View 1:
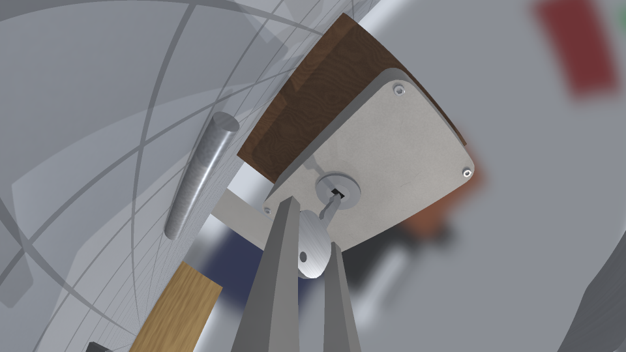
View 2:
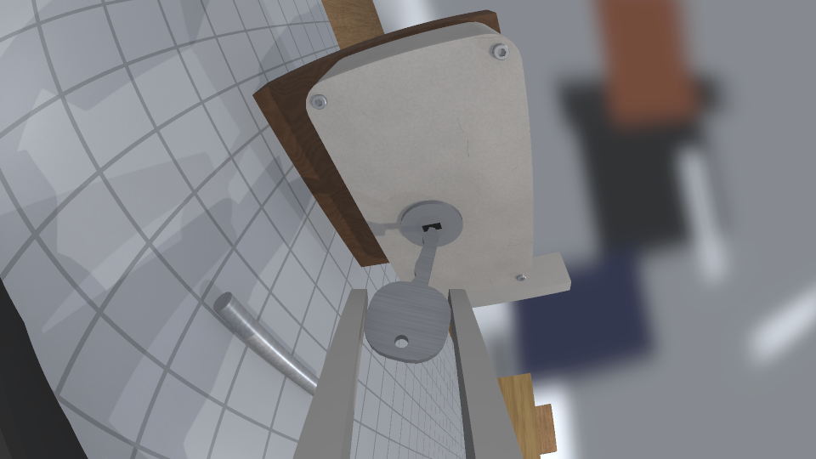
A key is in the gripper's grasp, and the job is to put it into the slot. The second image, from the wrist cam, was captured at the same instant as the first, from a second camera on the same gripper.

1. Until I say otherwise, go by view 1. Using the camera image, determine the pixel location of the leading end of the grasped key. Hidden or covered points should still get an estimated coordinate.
(337, 195)
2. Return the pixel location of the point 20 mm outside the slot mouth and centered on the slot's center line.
(330, 222)
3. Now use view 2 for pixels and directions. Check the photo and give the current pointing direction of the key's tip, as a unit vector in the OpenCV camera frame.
[0.24, -0.74, 0.63]
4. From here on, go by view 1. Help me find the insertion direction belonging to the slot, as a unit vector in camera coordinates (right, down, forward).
[0.24, -0.59, 0.77]
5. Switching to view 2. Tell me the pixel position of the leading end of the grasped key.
(431, 229)
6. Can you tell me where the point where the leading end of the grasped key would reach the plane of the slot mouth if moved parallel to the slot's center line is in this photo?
(431, 227)
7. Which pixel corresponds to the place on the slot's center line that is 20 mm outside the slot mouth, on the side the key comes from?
(432, 270)
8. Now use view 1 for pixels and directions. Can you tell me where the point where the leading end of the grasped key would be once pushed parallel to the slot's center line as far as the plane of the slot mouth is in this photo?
(338, 193)
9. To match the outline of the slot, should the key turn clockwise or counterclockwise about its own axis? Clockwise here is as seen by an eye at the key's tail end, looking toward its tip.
Counterclockwise
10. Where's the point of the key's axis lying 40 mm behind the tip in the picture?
(304, 249)
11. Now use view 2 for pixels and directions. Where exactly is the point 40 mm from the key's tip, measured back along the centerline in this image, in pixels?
(405, 329)
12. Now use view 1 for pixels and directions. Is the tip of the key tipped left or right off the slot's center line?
Right
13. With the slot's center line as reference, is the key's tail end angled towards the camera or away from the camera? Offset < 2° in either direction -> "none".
Towards
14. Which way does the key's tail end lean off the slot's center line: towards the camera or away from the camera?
Towards
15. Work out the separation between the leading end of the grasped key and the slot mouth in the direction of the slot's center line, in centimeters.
0.14 cm
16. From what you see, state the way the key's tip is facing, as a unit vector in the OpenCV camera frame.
[0.39, -0.45, 0.80]
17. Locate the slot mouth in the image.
(337, 193)
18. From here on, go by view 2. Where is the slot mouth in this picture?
(431, 227)
